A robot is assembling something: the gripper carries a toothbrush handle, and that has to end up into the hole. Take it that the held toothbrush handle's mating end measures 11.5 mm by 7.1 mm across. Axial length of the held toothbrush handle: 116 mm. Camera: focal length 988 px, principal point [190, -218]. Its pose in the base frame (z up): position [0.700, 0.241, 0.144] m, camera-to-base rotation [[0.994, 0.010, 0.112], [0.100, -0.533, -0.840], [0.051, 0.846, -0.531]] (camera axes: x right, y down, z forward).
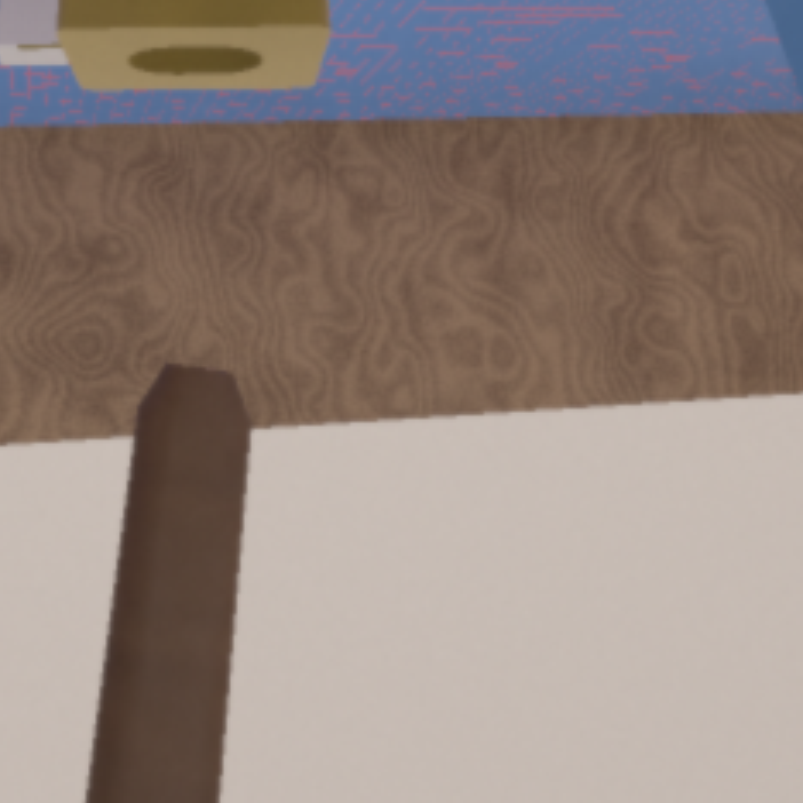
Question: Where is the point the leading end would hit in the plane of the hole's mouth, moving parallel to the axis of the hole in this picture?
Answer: [197, 71]
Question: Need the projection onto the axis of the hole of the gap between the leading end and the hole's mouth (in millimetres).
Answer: 29.7
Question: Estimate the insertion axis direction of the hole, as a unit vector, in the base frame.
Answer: [0.05, 0.01, -1.00]
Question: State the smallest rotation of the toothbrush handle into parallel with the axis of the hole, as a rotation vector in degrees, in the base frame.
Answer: [-4, 7, 0]
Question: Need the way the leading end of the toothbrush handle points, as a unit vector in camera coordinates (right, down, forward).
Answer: [0.13, -0.87, 0.48]
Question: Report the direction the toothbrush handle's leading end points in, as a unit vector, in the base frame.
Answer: [0.17, 0.07, -0.98]
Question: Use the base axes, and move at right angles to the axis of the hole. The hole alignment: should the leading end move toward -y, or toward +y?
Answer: +y
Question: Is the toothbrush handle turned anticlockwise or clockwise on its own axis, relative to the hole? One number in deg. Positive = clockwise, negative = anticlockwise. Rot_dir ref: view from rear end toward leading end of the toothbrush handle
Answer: 11
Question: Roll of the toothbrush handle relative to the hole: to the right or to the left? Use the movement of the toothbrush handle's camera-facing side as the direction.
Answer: right
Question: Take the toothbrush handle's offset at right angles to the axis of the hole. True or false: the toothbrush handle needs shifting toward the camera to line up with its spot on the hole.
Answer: True
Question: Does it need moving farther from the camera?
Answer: No.
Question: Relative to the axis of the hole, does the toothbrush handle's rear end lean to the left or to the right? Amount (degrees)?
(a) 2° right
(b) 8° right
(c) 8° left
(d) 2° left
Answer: c
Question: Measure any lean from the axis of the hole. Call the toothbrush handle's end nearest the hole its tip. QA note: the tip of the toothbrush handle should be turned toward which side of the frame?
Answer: Left
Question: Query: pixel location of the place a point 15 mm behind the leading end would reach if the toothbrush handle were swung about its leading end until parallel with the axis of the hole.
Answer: [201, 555]
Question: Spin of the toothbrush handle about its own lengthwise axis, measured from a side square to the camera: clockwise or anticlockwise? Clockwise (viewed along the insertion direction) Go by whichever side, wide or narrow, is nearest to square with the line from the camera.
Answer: clockwise
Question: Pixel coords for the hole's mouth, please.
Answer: [195, 61]
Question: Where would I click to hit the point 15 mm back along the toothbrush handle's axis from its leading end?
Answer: [179, 552]
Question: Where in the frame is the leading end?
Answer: [199, 368]
